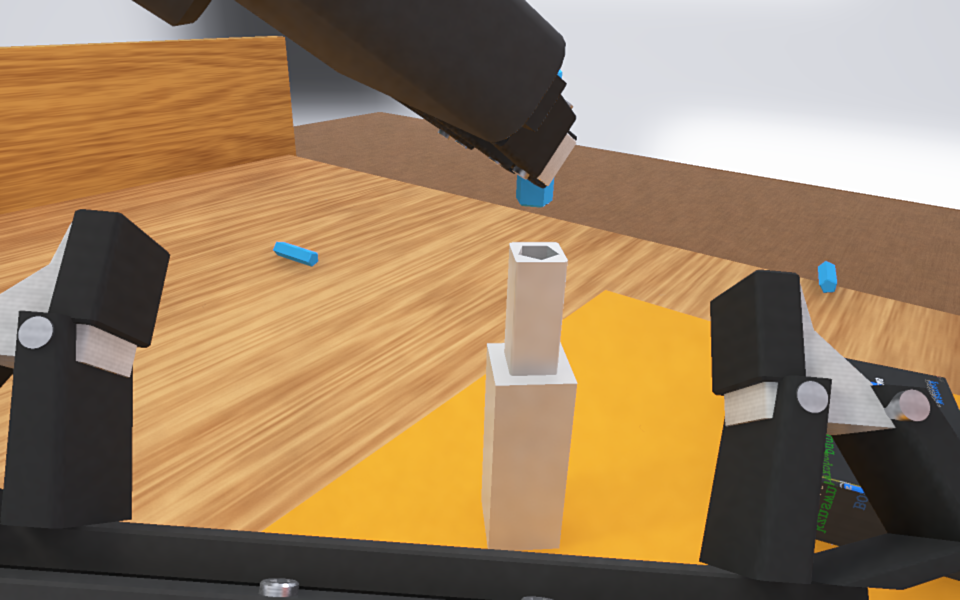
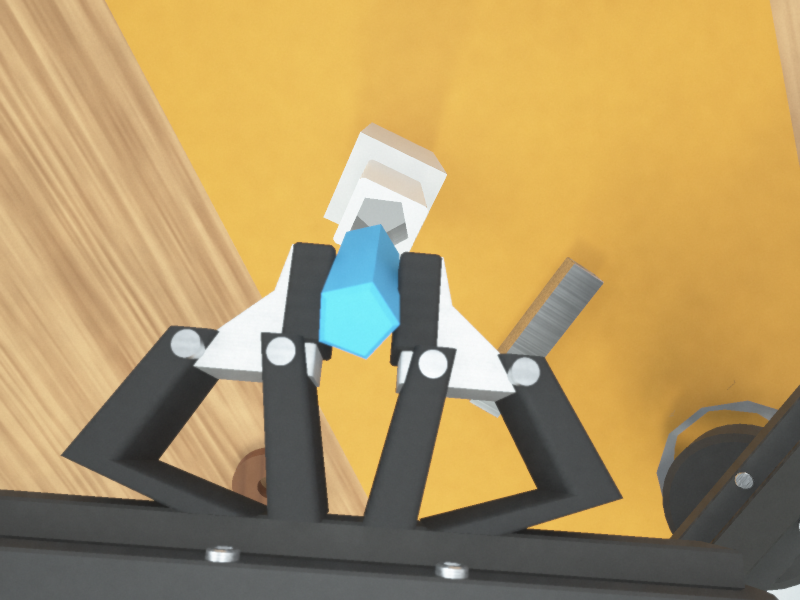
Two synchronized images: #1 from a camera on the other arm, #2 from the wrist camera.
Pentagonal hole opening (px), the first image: (537,251)
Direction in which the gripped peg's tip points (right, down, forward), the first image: [-0.03, 0.90, 0.43]
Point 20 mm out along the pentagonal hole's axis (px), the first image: (541,195)
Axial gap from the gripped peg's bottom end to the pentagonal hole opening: 17.1 mm
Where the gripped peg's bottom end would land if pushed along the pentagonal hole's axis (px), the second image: (373,232)

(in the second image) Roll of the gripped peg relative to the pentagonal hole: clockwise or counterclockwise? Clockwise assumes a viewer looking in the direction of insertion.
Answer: Counterclockwise

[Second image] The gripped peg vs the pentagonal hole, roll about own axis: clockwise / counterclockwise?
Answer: Counterclockwise
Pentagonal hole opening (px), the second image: (380,225)
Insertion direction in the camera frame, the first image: [-0.03, 0.90, 0.43]
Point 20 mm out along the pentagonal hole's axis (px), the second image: (377,244)
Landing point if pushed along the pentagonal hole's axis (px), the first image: (530,251)
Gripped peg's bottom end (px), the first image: (533,202)

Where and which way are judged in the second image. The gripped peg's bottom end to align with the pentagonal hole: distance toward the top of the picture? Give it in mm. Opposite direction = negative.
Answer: +1.9

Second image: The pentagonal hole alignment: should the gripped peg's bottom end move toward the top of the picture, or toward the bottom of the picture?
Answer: Up

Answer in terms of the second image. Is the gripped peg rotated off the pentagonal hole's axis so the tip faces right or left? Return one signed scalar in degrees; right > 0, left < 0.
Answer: 0.0
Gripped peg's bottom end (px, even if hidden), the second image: (369,250)
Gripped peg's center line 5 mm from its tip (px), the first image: (534,188)

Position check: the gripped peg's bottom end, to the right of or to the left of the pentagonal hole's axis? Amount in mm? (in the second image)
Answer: Left, 1.8 mm

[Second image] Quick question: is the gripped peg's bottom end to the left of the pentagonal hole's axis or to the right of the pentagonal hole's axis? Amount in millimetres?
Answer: Left, 1.8 mm
